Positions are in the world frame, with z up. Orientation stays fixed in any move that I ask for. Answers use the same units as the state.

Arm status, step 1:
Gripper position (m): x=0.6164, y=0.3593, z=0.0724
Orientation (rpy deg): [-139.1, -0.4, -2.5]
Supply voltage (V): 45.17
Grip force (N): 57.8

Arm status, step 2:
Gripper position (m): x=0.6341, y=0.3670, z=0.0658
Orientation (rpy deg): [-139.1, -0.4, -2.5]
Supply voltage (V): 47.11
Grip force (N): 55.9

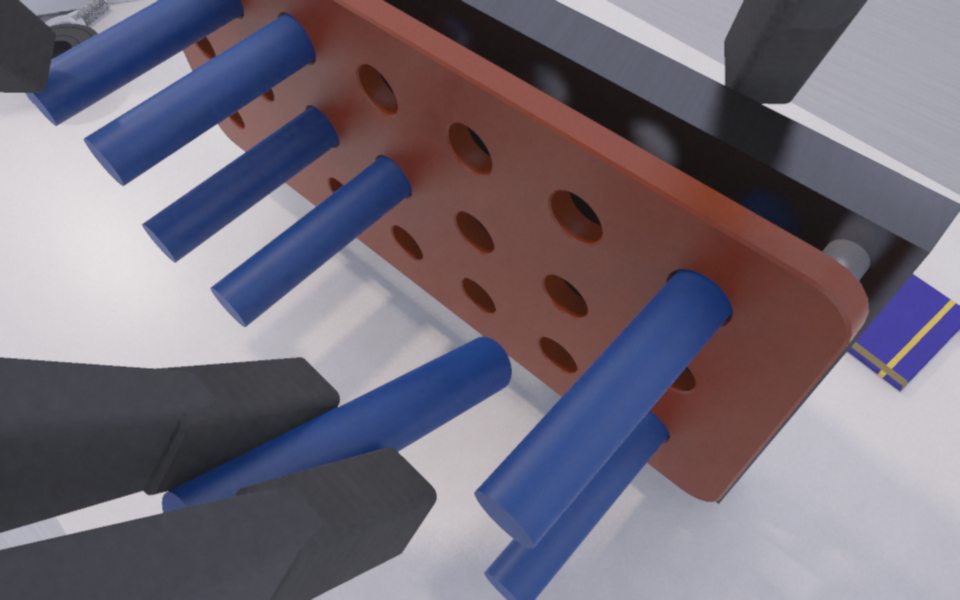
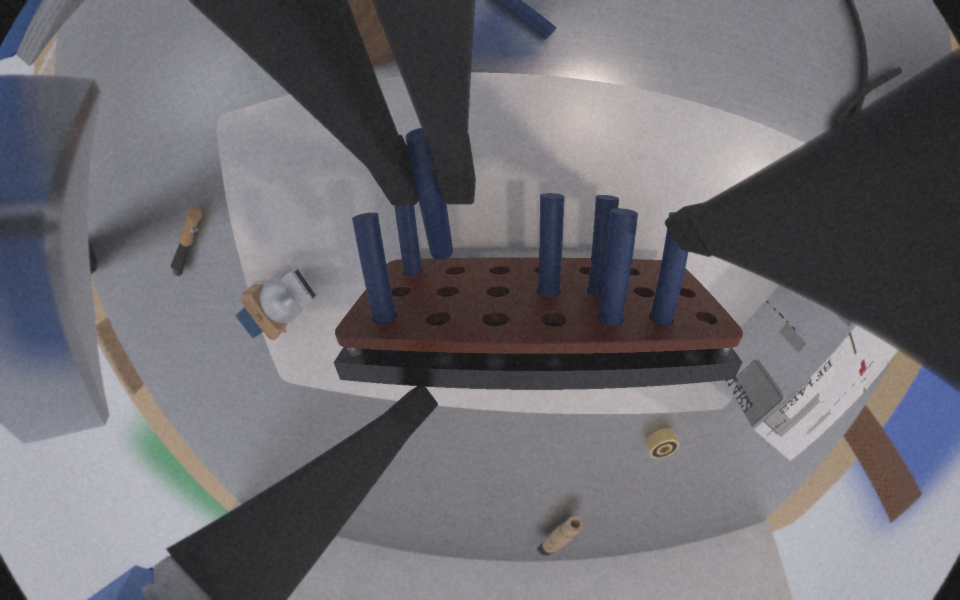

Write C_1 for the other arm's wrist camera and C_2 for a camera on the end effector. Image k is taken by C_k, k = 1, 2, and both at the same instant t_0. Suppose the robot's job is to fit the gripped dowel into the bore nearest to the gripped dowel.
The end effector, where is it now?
x=0.6341, y=0.3670, z=0.0658
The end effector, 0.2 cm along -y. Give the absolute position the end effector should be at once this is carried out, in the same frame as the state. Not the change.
x=0.6341, y=0.3650, z=0.0658
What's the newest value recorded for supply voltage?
47.11 V
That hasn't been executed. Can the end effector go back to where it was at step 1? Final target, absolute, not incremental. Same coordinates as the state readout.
x=0.6164, y=0.3593, z=0.0724
